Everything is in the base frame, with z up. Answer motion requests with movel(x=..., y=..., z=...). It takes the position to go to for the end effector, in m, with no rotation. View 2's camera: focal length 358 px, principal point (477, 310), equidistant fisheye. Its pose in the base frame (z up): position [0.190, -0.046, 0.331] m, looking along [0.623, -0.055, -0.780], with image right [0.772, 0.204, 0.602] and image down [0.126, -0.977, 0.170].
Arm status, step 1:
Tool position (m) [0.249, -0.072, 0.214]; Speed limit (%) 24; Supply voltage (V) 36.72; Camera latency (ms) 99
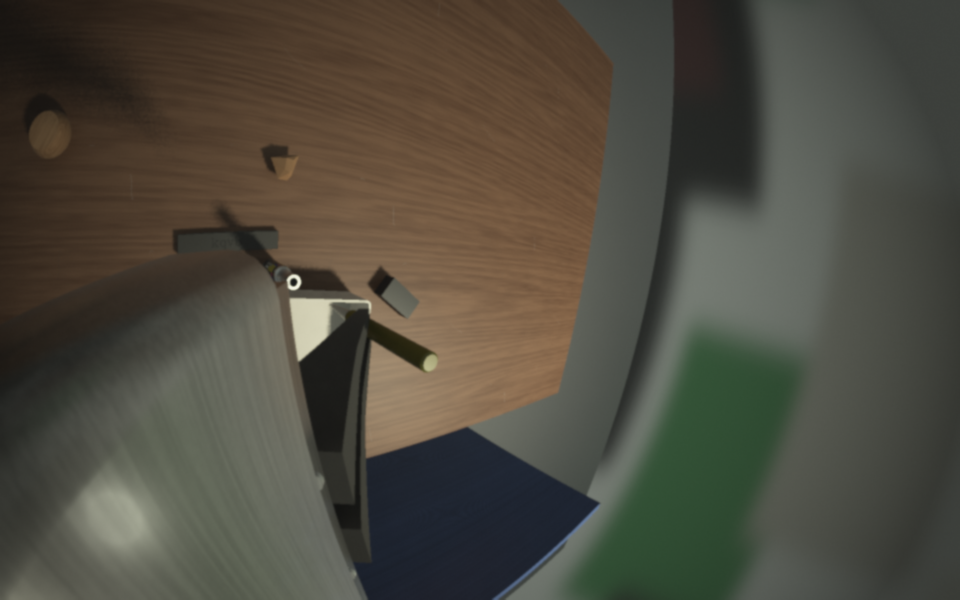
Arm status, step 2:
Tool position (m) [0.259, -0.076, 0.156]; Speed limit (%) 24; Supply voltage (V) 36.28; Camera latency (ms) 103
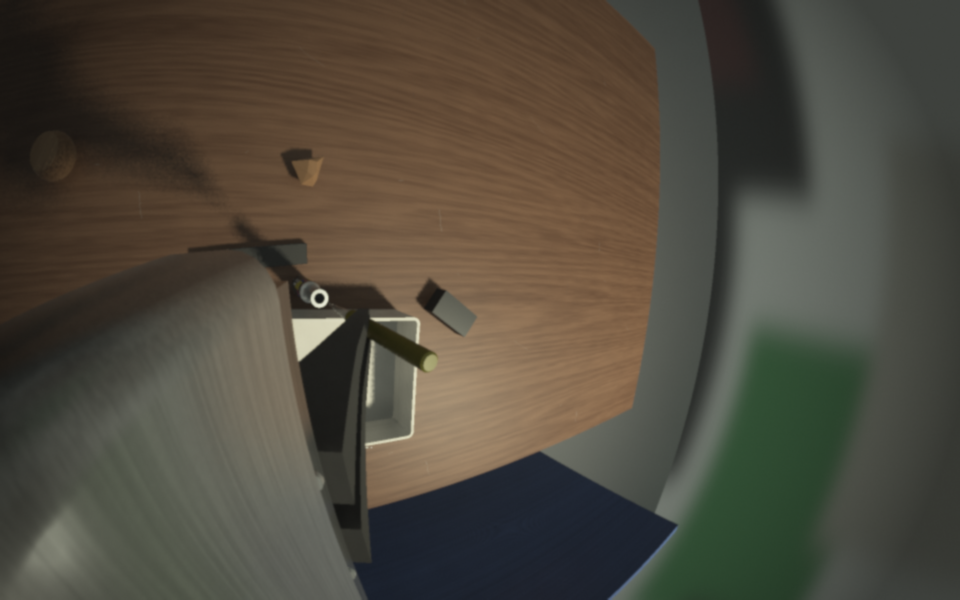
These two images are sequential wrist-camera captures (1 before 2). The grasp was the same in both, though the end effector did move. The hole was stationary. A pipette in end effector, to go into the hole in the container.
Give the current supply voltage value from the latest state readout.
36.28 V
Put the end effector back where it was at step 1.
movel(x=0.249, y=-0.072, z=0.214)
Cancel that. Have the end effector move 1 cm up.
movel(x=0.259, y=-0.076, z=0.166)
